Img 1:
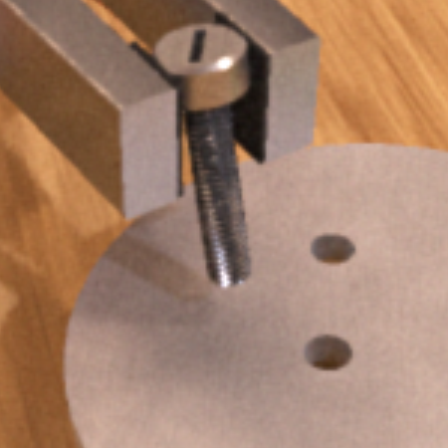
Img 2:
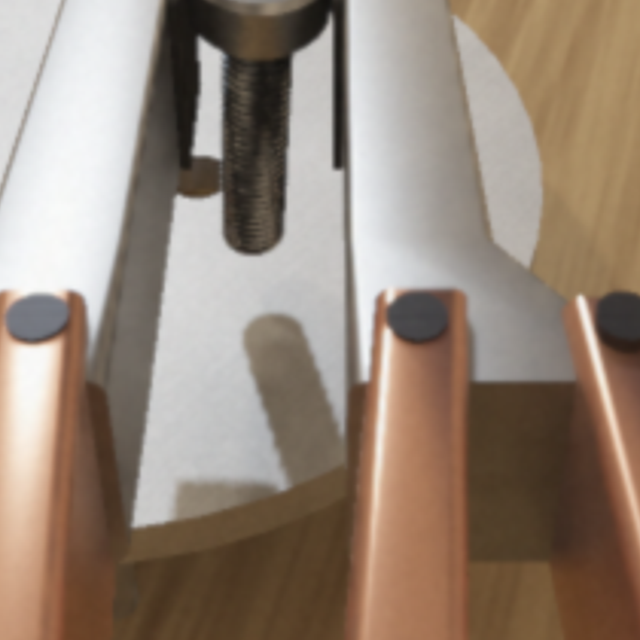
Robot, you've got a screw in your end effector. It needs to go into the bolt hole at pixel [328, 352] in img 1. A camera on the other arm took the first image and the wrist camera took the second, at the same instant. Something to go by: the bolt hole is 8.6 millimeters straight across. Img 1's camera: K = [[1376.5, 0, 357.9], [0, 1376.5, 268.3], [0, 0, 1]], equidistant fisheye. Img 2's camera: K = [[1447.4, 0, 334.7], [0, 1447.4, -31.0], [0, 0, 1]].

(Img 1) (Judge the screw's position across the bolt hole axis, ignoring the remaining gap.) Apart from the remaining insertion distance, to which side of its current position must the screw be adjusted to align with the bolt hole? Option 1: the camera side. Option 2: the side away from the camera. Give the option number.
1
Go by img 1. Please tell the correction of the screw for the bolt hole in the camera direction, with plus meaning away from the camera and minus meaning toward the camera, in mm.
-10.0 mm
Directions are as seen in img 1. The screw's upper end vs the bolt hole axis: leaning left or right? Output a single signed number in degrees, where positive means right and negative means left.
-6.2
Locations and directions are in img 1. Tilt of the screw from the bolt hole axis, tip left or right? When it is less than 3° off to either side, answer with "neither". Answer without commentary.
Right
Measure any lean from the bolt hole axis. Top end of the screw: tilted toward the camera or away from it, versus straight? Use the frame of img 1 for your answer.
Away
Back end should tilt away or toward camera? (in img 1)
toward
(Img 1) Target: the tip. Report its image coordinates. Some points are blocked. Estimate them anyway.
(229, 274)
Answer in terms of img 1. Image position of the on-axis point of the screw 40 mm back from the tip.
(202, 79)
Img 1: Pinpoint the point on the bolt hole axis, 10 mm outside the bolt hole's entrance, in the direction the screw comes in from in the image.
(330, 312)
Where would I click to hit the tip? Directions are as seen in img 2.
(252, 231)
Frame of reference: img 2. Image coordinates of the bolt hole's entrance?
(198, 176)
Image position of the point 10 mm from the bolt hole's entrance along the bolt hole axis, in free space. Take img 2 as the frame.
(195, 122)
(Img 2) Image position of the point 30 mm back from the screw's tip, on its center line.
(257, 65)
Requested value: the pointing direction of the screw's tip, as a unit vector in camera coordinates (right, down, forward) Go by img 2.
[-0.06, 0.72, 0.69]
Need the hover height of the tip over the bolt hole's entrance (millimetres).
9.0 mm
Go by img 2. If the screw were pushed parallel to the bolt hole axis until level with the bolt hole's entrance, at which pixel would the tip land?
(254, 280)
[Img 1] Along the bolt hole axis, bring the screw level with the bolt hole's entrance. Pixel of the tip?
(230, 310)
